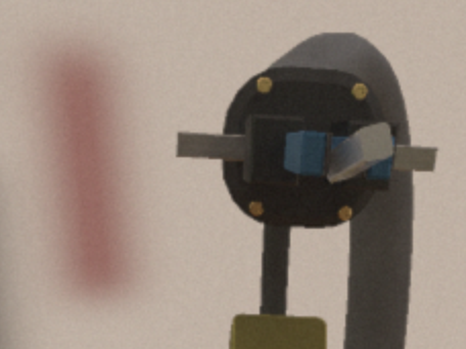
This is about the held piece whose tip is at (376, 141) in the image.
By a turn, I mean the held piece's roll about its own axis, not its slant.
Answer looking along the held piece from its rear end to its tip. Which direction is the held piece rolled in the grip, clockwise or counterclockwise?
clockwise

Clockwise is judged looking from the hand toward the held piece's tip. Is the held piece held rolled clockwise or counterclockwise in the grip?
clockwise

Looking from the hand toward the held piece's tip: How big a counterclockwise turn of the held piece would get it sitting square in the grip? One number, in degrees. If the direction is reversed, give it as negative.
18
